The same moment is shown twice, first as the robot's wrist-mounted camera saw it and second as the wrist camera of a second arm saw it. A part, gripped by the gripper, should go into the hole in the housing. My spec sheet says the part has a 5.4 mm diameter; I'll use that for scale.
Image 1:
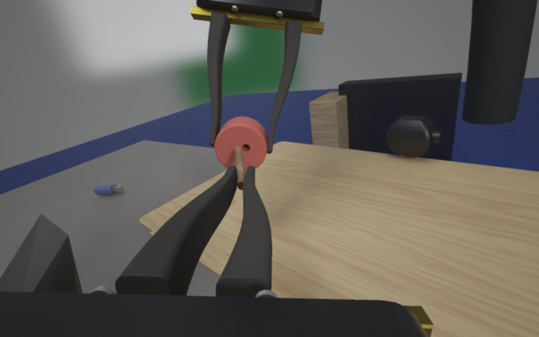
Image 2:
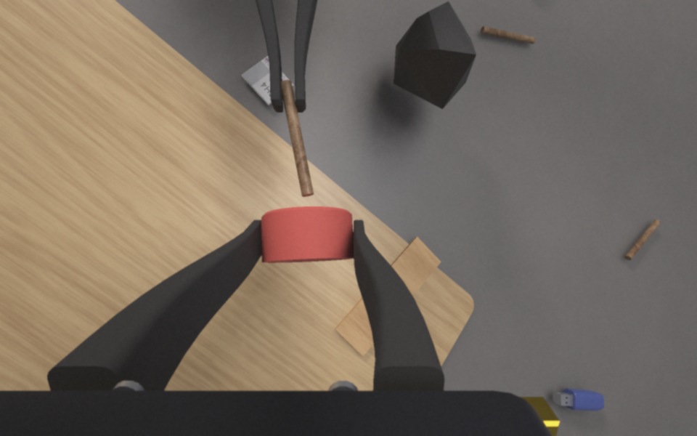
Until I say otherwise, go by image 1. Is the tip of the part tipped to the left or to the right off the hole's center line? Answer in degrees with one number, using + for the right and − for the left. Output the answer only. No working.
-8.8
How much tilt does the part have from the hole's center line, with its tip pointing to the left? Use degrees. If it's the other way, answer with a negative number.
8.8
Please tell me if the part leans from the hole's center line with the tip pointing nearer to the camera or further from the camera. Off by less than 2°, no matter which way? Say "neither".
Further
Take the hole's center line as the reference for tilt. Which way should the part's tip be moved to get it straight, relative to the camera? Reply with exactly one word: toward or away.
toward
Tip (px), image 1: (238, 149)
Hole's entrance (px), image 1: (246, 148)
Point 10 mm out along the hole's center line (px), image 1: (244, 153)
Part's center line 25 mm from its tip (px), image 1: (239, 163)
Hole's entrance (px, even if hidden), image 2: (297, 213)
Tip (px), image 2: (307, 195)
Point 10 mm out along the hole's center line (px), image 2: (297, 191)
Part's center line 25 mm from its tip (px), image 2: (297, 141)
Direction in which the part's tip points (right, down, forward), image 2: [0.21, 0.97, -0.13]
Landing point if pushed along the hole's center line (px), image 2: (308, 212)
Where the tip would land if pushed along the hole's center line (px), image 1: (239, 145)
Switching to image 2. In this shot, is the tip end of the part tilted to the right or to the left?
It's tilted to the right.
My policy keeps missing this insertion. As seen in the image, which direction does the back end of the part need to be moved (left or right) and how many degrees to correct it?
Right, 9.3 degrees
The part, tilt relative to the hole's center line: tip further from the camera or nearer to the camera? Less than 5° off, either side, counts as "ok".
ok
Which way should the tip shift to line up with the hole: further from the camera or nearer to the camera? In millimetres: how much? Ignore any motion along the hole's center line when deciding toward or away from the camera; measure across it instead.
Further, 1.9 mm
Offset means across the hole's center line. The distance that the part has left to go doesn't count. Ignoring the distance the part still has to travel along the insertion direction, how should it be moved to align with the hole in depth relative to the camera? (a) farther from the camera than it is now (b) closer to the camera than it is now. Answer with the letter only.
a
